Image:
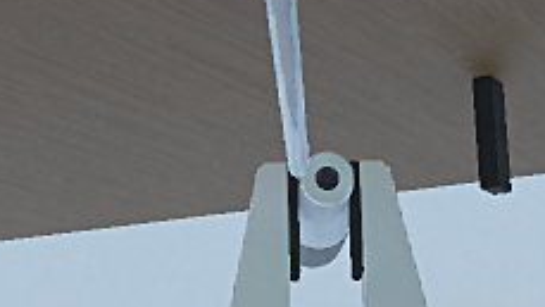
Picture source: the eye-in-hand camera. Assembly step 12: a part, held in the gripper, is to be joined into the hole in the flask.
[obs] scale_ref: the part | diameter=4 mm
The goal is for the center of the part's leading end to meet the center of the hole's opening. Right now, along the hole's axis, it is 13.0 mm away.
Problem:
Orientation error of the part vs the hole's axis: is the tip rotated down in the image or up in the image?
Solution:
Down
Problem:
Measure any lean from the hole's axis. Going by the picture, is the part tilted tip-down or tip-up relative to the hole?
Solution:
tip-down
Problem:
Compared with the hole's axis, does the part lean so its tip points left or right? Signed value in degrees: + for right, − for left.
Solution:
+3
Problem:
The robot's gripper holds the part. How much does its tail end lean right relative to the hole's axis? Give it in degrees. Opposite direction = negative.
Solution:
-3
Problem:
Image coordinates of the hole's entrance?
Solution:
[327, 178]
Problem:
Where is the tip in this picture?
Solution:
[299, 167]
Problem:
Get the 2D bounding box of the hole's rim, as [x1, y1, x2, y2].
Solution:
[315, 166, 339, 190]
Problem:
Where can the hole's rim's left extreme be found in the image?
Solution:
[315, 178]
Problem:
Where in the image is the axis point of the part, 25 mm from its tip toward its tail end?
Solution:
[295, 135]
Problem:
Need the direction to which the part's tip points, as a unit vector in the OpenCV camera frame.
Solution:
[0.05, 0.39, 0.92]
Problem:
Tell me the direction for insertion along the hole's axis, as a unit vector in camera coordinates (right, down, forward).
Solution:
[0.00, 0.32, 0.95]
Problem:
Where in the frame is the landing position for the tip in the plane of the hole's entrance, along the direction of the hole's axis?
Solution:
[297, 177]
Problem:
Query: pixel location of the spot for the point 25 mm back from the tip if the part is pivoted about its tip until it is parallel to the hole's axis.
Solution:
[301, 145]
